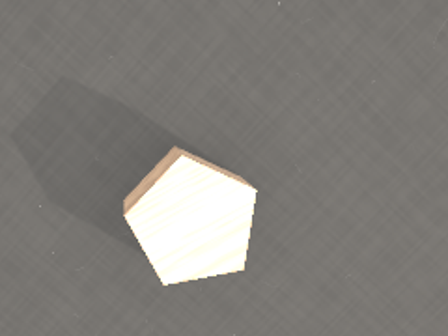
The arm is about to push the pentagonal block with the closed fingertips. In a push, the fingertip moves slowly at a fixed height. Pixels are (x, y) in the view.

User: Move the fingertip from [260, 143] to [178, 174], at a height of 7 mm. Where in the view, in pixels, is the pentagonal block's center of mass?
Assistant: [189, 215]

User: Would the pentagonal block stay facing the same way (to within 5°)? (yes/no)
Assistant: no
